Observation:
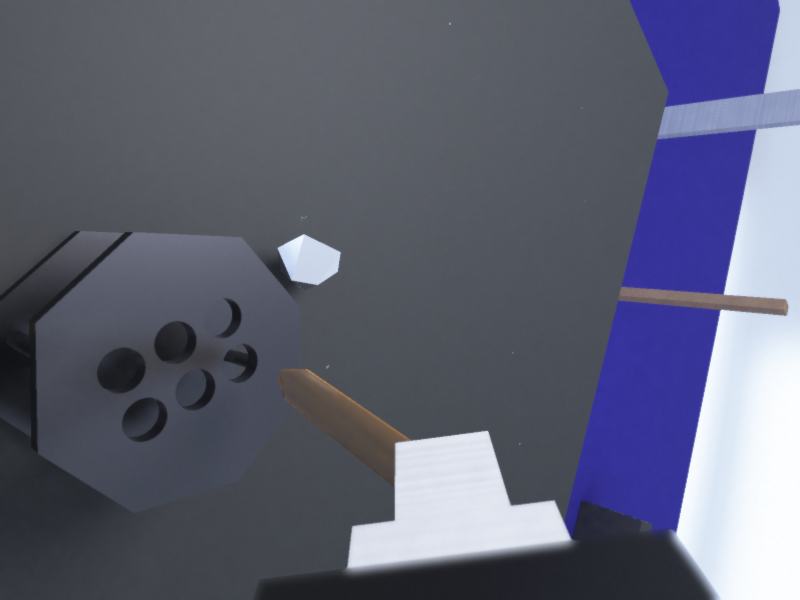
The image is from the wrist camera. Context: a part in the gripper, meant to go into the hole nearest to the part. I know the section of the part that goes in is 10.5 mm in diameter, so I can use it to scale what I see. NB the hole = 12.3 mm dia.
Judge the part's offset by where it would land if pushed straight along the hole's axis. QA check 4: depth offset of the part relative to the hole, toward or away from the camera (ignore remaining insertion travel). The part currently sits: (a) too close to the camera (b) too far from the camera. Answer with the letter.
b
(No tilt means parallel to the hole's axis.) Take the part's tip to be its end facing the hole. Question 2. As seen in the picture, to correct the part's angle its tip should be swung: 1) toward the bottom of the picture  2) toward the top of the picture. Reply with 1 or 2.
1
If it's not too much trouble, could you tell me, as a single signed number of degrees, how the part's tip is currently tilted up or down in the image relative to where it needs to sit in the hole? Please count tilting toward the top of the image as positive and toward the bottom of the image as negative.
+12°
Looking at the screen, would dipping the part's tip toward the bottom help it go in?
Yes
